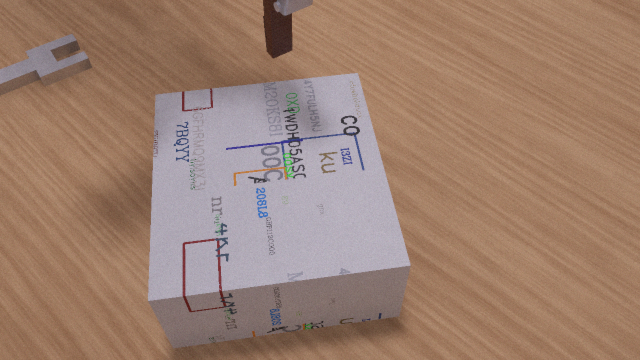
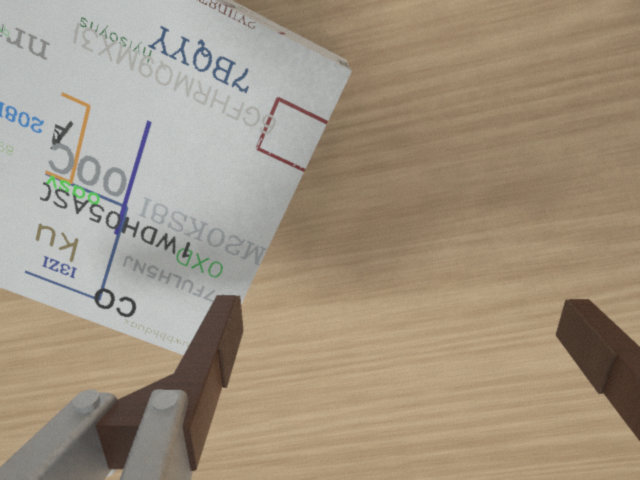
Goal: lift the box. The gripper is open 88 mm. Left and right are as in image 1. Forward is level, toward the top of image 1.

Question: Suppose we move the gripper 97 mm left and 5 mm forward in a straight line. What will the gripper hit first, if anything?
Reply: Nothing
